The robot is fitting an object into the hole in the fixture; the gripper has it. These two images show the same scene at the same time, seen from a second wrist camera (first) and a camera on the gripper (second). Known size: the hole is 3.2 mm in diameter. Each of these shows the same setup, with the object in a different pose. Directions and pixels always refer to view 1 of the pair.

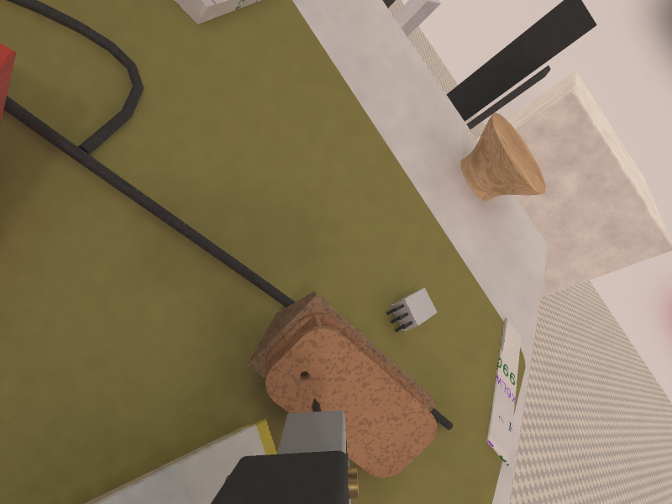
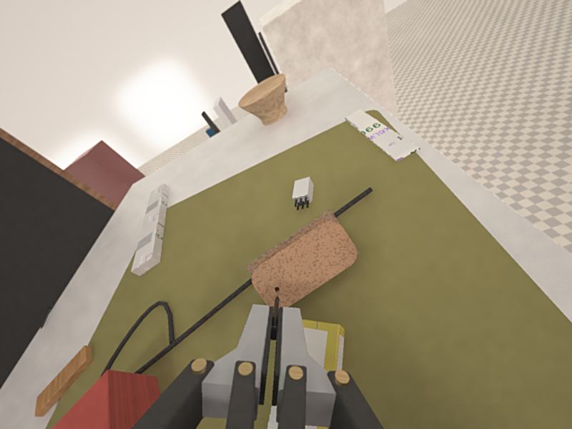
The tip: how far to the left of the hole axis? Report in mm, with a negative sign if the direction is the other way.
-1.8
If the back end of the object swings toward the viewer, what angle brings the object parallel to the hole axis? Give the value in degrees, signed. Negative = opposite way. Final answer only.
0
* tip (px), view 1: [314, 398]
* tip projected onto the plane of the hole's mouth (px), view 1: [310, 377]

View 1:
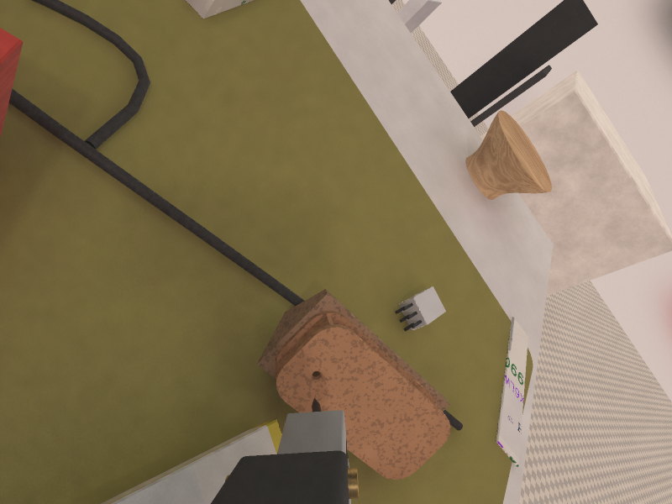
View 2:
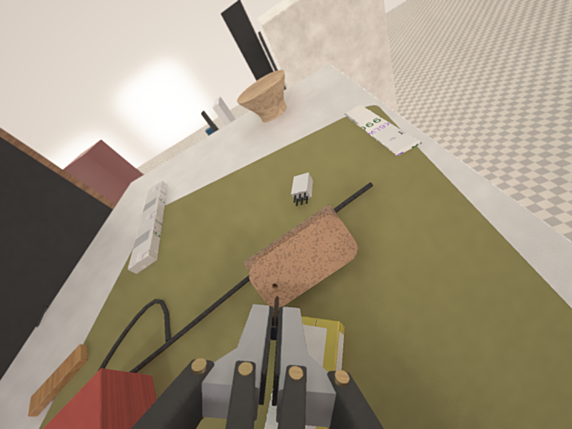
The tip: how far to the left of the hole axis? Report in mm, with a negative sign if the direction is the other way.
2.2
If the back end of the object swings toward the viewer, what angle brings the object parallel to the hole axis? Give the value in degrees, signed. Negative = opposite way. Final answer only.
0
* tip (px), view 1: [314, 398]
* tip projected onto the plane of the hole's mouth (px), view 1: [311, 382]

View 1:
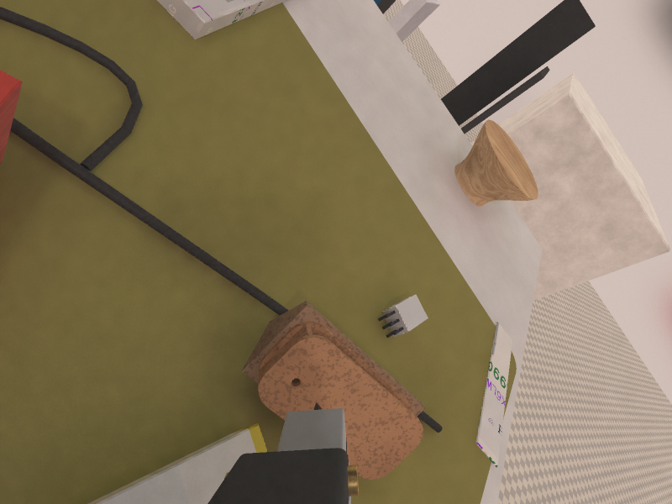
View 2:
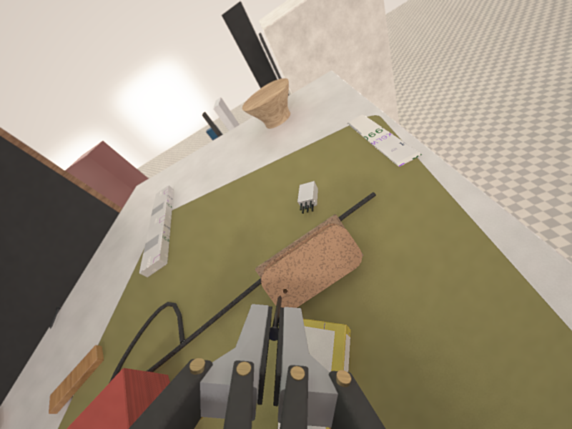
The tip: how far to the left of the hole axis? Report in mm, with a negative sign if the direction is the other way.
-5.8
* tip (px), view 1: [316, 403]
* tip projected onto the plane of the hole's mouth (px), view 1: [310, 372]

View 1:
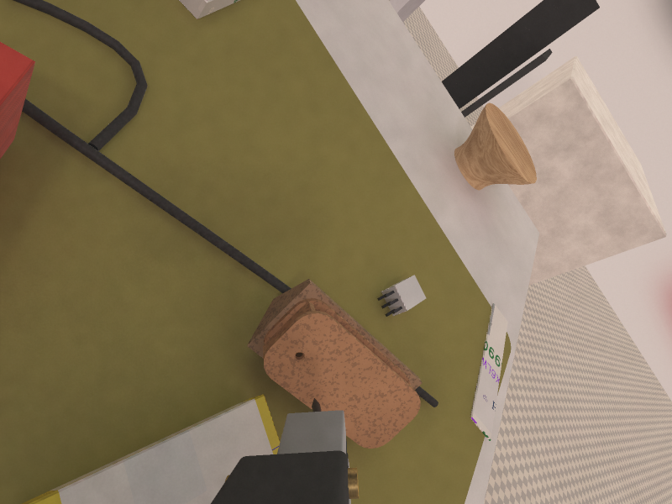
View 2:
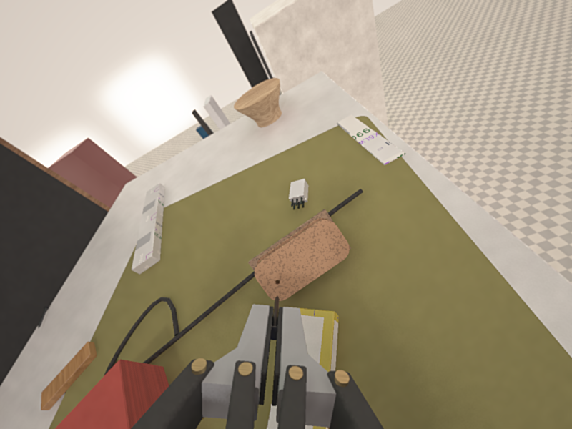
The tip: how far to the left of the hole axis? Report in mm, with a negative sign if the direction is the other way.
-2.6
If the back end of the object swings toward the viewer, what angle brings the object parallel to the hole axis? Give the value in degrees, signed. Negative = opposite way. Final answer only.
-2
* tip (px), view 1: [314, 398]
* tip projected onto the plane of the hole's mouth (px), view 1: [306, 354]

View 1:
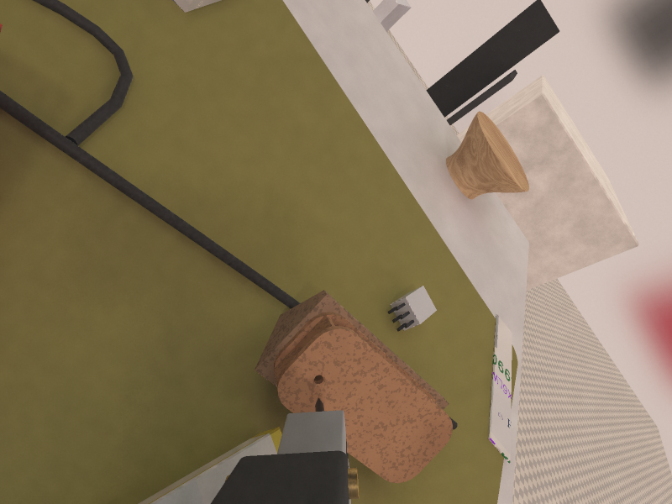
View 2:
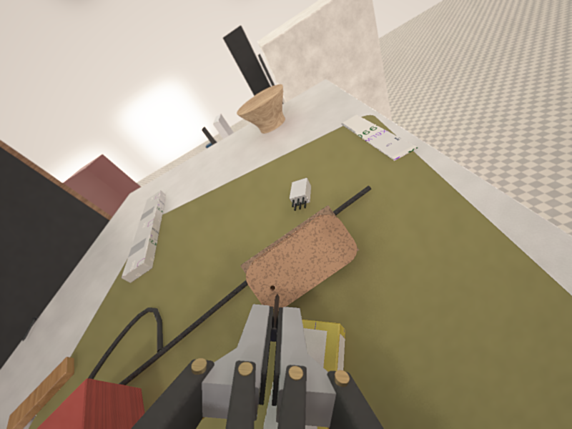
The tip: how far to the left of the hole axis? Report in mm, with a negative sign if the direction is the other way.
2.1
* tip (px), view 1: [318, 398]
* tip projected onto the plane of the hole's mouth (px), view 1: [315, 390]
